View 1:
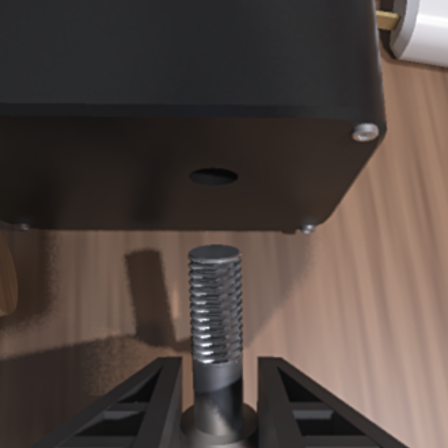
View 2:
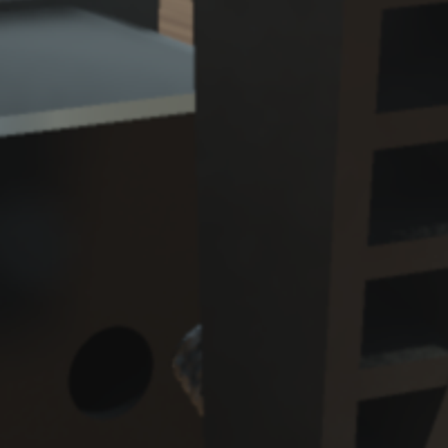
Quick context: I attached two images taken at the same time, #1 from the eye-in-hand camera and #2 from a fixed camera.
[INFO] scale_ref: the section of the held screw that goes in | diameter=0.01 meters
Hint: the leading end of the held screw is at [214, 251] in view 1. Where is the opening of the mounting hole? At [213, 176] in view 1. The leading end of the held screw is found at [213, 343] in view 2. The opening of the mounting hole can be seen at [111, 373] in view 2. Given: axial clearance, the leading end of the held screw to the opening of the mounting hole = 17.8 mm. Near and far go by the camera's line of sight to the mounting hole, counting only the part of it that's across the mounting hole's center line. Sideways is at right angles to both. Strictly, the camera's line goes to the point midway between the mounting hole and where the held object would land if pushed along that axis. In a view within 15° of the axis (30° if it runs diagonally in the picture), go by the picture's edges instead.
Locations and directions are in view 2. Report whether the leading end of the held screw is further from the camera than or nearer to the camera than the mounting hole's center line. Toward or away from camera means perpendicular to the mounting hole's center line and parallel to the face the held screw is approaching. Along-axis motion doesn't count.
Nearer
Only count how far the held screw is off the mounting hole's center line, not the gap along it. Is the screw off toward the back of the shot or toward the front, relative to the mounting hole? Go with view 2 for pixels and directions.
Toward the front
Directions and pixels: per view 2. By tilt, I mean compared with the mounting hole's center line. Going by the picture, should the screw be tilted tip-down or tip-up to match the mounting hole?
tip-down
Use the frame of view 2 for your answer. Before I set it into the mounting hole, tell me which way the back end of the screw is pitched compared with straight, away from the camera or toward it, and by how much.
Away from the camera by 19°
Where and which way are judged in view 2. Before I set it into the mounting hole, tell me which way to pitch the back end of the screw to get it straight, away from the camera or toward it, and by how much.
Toward the camera by 19°
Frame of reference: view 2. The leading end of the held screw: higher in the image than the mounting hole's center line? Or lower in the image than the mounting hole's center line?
Higher
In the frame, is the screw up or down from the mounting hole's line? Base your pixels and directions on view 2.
It's up from the line in the frame.
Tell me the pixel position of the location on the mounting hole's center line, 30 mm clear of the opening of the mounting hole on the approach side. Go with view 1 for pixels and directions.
[212, 324]
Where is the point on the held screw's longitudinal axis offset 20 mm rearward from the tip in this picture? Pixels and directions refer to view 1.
[217, 352]
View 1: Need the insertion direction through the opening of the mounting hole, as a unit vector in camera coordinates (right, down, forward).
[0.00, -0.95, 0.31]
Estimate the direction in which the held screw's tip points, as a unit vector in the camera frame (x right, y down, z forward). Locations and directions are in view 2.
[-0.37, -0.70, 0.61]
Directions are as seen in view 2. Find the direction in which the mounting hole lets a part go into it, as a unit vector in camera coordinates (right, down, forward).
[-0.38, -0.27, 0.88]
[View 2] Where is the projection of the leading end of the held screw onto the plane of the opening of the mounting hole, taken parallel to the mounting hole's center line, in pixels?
[117, 291]
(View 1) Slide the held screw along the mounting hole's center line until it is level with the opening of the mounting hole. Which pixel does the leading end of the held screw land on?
[215, 160]
